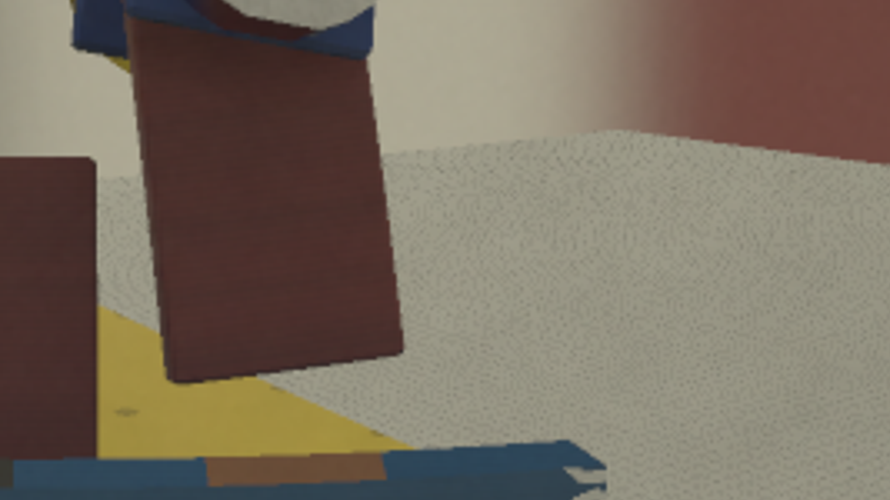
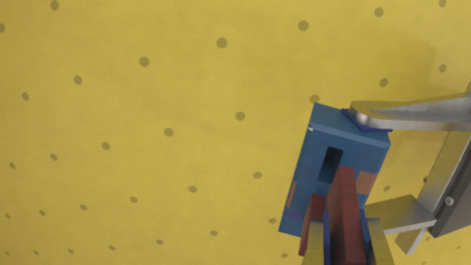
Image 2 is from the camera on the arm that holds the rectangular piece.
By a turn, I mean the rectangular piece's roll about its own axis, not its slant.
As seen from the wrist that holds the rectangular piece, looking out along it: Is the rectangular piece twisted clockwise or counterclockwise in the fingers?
clockwise

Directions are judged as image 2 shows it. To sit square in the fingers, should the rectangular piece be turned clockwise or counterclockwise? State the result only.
counterclockwise
